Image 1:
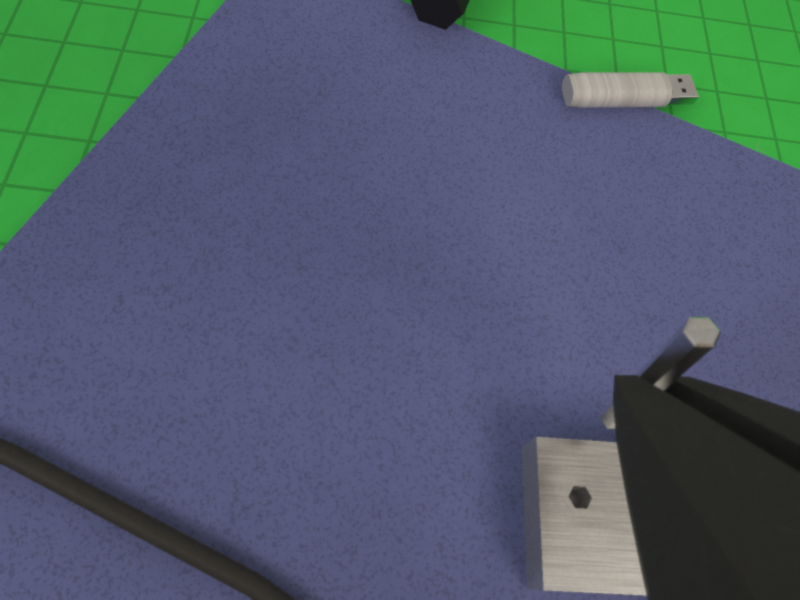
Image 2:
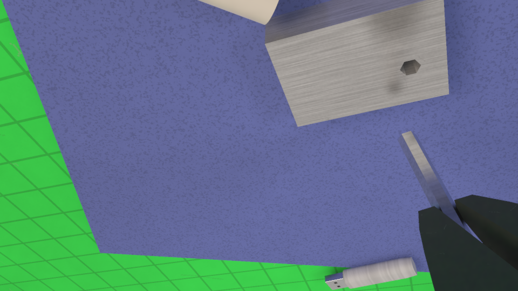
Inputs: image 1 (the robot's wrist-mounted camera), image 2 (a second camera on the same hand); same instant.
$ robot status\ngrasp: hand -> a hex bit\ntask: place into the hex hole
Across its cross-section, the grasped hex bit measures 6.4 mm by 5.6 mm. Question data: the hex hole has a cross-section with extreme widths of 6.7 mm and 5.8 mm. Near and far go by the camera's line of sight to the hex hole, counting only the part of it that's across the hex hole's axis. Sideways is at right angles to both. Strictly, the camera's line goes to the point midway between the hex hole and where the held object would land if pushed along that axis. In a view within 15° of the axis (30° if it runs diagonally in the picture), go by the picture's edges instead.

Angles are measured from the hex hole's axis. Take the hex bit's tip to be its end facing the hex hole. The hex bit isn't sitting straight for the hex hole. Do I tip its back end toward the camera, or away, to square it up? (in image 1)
Away

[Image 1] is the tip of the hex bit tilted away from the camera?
yes

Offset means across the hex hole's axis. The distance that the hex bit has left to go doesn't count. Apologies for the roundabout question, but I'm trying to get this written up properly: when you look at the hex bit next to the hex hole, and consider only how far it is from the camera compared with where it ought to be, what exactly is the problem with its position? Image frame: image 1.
It's too far from the camera

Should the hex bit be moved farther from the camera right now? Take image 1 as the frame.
No

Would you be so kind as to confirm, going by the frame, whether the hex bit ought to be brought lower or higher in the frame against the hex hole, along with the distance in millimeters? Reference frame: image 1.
Lower, 15 mm

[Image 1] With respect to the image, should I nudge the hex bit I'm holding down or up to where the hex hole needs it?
down

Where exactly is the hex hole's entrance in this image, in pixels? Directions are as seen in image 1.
(580, 497)

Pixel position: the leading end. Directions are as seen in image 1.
(611, 418)

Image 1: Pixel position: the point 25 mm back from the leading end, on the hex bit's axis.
(638, 392)

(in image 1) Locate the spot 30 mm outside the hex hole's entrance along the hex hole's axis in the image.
(629, 482)

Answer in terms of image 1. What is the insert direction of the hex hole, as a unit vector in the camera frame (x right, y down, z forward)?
[-0.10, 0.41, 0.91]

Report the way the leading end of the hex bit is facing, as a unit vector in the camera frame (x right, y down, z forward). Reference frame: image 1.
[0.07, 0.42, 0.91]

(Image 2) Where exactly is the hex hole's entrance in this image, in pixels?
(410, 67)

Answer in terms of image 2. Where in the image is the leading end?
(406, 137)

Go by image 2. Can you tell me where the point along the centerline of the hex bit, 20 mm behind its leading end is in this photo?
(429, 180)

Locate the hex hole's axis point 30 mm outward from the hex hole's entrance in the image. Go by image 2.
(430, 133)

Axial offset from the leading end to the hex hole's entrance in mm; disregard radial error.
13 mm

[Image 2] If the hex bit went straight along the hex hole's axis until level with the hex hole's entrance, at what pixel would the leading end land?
(400, 111)

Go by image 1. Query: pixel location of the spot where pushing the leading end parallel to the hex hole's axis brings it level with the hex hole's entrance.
(593, 428)

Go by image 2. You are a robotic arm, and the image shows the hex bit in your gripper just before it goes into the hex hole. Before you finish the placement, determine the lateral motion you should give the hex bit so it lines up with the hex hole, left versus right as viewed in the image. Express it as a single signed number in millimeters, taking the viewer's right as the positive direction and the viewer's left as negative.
+7 mm

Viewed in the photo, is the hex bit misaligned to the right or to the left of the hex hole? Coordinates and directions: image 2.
Left
